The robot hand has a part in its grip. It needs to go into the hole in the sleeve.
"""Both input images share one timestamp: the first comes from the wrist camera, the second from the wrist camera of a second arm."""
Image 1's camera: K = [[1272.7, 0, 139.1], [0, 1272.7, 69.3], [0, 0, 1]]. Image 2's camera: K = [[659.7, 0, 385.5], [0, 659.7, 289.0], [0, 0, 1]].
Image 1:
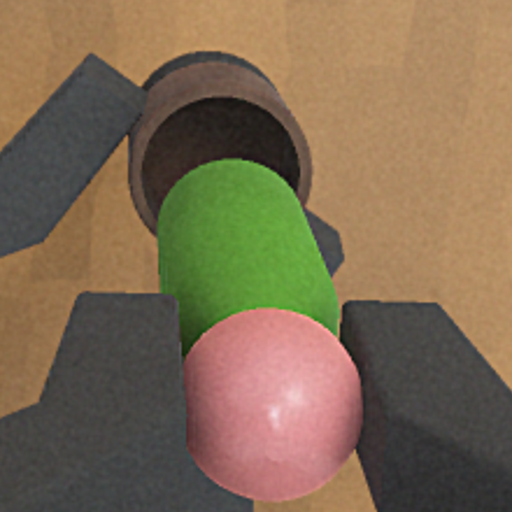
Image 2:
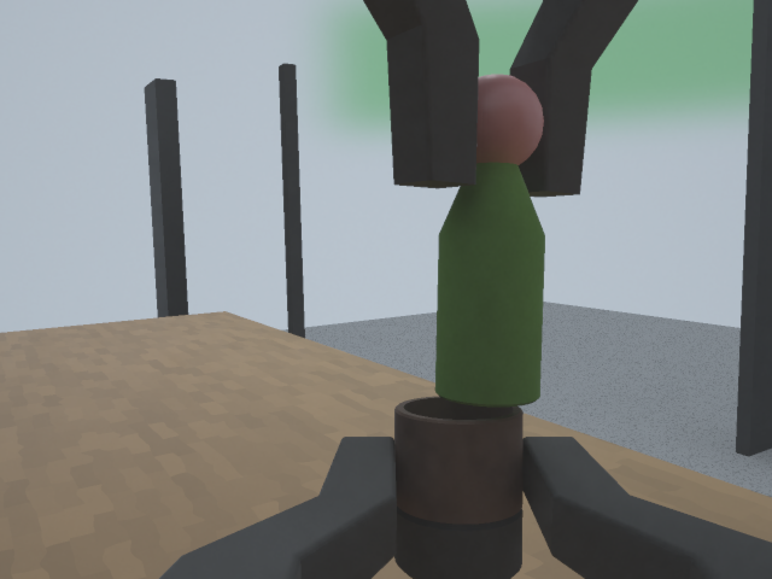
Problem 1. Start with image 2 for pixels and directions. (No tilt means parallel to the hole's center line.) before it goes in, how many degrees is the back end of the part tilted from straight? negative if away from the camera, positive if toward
+2°
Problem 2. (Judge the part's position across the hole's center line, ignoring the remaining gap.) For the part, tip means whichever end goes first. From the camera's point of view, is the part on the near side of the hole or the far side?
The near side.
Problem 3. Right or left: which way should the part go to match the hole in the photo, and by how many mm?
Left, 5.1 mm
